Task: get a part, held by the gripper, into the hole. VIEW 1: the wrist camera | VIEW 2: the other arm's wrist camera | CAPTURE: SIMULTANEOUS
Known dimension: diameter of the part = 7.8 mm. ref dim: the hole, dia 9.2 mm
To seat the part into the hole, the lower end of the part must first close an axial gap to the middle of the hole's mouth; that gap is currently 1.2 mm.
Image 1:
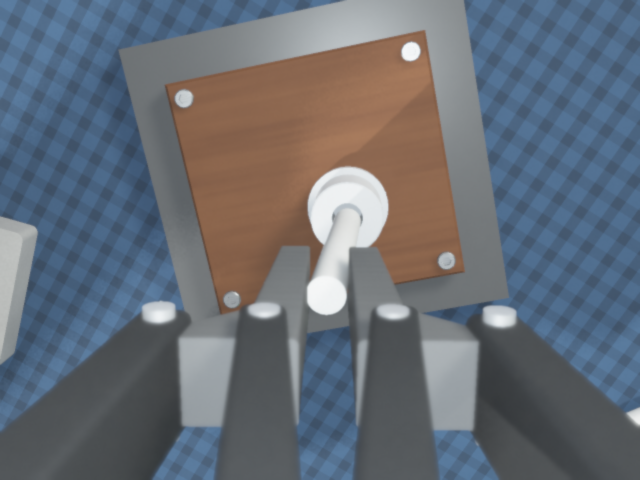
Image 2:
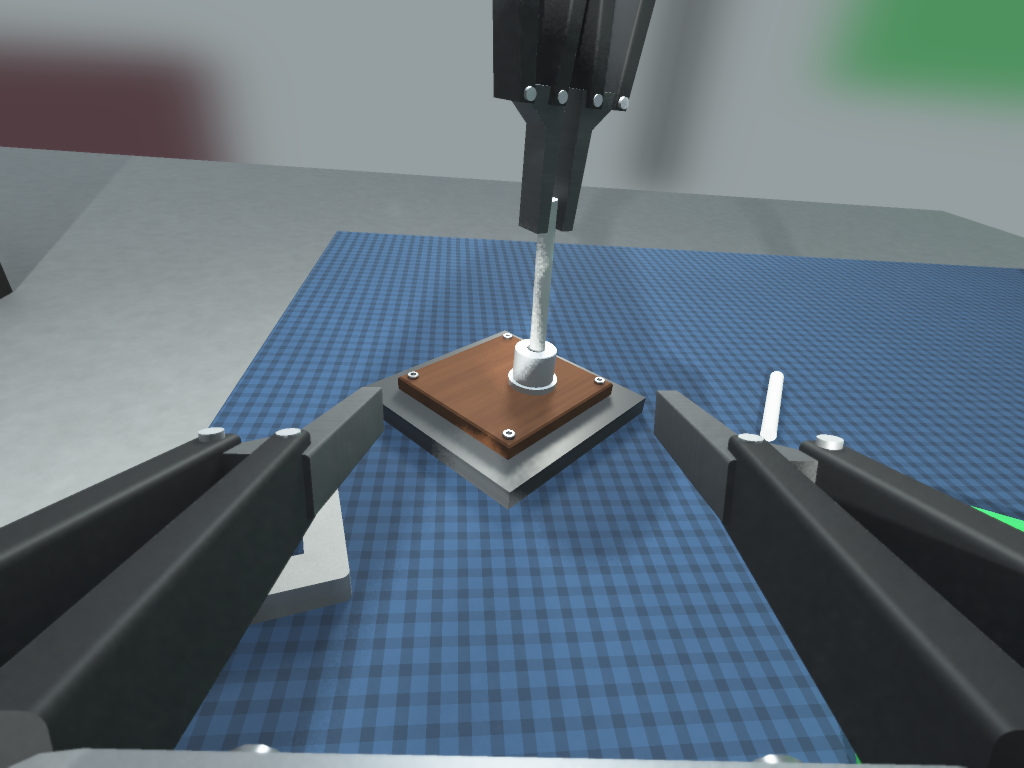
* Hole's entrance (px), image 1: [347, 218]
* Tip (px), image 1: [347, 221]
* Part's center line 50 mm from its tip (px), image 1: [334, 266]
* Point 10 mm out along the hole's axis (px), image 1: [346, 225]
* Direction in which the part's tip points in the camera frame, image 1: [0.09, -0.23, 0.97]
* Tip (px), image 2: [537, 346]
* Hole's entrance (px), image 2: [536, 348]
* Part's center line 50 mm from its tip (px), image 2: [545, 249]
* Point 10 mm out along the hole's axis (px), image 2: [538, 330]
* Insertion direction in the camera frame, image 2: [-0.08, 0.85, 0.52]
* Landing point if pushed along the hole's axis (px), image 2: [537, 348]
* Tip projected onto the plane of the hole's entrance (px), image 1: [347, 220]
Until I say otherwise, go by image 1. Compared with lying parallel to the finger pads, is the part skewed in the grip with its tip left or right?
Right
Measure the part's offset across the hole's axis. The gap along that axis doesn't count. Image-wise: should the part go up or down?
Up
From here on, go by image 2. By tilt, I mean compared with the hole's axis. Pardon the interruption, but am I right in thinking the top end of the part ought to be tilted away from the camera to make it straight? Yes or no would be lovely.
Yes
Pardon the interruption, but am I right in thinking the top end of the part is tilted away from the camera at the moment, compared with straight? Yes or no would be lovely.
No
